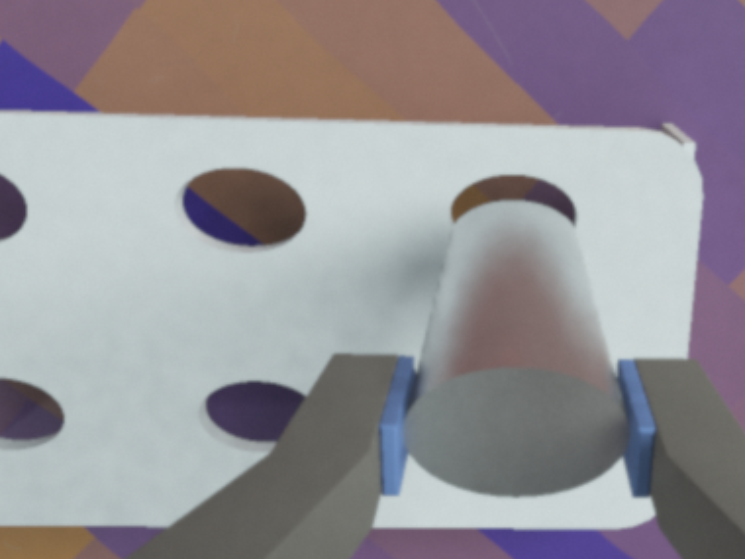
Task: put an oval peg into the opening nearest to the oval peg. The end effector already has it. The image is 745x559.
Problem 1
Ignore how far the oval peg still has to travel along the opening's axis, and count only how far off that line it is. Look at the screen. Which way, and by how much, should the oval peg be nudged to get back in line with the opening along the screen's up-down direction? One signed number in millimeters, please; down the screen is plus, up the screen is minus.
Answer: -0.8 mm
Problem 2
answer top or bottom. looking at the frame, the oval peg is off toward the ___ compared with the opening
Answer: bottom
